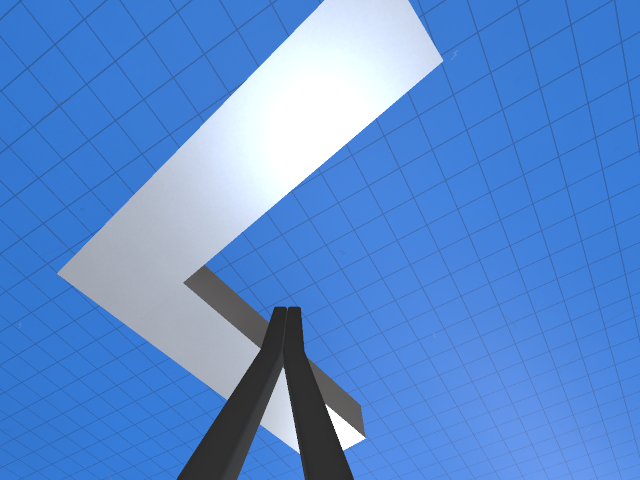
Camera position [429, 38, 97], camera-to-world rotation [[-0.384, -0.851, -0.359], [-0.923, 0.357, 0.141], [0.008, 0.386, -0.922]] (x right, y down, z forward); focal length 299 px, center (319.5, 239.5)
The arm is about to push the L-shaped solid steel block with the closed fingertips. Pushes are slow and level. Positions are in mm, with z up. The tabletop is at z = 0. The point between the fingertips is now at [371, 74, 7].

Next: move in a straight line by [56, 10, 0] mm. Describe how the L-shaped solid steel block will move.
It slides along with almost no turn.
